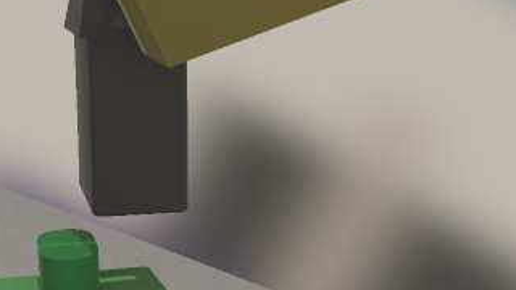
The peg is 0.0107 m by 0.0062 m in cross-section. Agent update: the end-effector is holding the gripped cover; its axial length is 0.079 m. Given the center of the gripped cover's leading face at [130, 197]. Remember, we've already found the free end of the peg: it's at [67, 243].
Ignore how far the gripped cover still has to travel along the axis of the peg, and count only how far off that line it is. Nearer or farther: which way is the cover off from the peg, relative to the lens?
Farther

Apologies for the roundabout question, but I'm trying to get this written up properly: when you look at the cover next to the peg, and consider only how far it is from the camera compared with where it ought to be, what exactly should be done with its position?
Move it closer to the camera

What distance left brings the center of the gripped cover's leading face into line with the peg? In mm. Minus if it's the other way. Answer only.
7.3

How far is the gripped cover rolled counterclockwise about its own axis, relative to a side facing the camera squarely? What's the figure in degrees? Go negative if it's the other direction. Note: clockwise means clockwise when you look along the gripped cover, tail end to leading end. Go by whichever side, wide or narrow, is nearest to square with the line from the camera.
9

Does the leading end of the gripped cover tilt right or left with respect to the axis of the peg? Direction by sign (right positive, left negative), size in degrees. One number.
-1

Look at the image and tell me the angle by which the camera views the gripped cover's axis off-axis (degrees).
75°

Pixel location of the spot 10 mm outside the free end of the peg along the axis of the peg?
[61, 152]

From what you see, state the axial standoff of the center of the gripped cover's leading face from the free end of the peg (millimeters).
2.5 mm

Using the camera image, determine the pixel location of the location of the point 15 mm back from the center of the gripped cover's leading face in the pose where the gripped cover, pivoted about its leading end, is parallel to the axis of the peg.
[124, 67]

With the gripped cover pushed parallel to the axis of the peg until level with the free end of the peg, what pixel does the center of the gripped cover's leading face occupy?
[131, 218]

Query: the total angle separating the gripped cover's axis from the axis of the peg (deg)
1°

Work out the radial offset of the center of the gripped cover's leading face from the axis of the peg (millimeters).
11.0 mm
